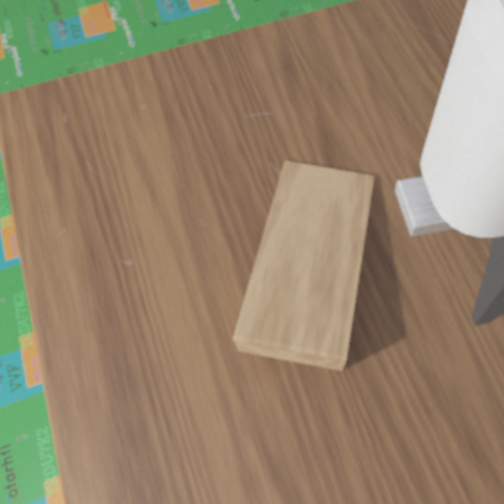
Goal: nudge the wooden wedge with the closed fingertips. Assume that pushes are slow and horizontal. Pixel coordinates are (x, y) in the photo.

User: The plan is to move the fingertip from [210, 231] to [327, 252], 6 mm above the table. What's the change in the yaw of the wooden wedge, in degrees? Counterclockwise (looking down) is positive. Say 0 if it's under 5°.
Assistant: -35
